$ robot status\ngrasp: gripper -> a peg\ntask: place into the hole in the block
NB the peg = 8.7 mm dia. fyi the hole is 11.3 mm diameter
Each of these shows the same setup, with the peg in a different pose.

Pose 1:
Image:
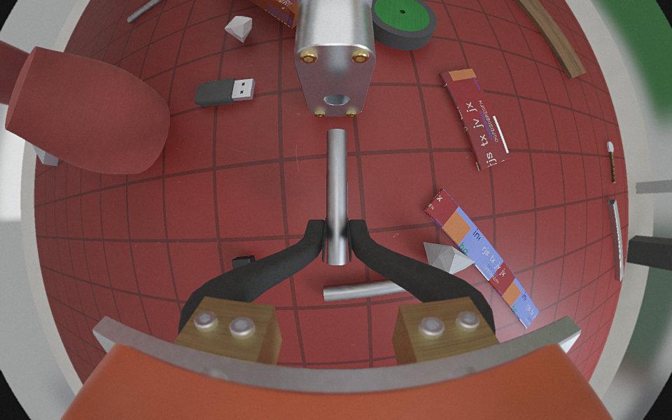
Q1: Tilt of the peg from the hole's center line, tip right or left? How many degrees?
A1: 0°

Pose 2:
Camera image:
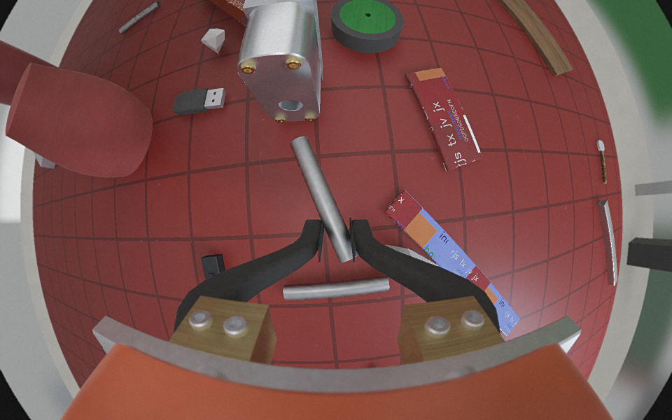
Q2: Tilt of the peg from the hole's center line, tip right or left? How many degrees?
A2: 22° left

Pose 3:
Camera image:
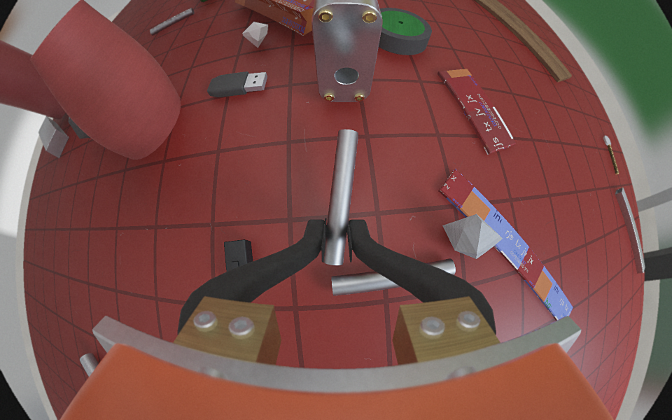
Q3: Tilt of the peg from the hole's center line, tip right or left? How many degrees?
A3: 8° right

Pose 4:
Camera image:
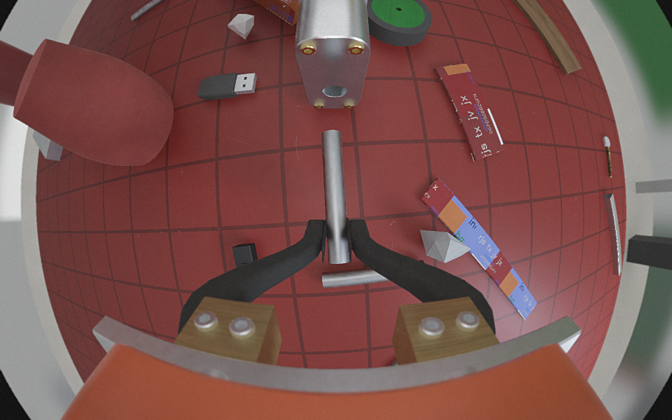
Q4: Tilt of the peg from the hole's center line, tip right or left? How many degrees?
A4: 3° left

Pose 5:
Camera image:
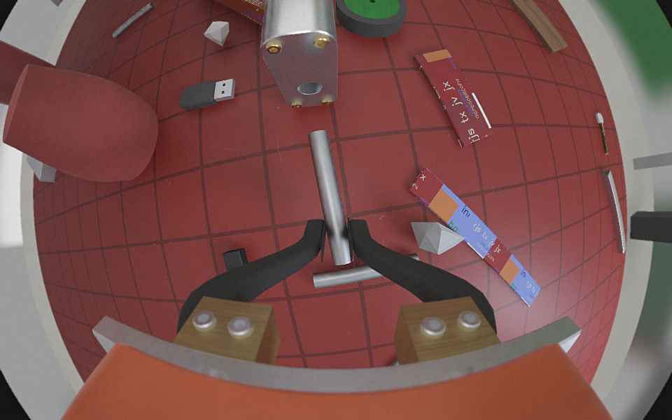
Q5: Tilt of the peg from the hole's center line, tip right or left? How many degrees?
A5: 7° left

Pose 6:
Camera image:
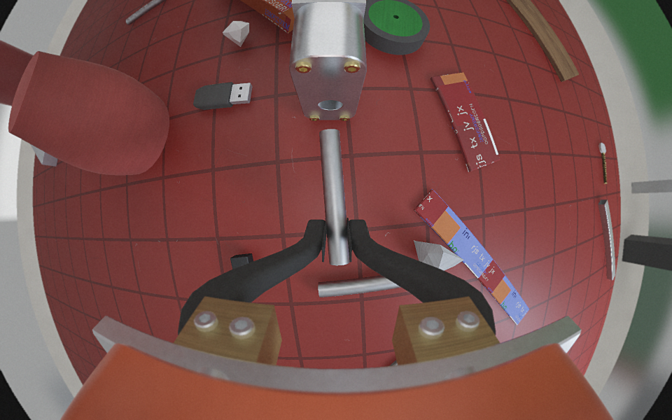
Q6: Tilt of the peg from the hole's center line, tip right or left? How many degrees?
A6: 5° left

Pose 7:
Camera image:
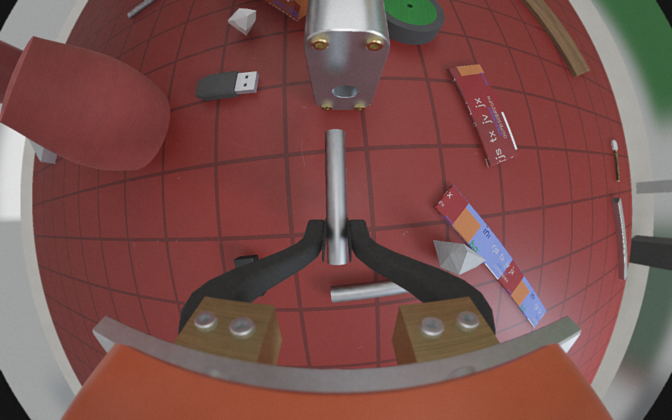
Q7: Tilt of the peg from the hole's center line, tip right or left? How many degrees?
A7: 1° left

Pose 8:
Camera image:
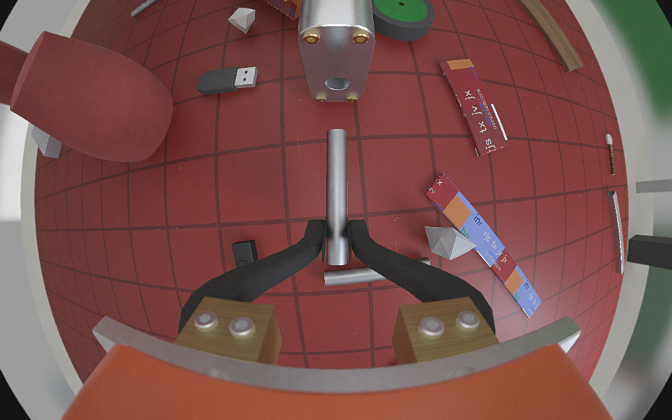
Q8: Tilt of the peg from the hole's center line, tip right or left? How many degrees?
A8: 0°
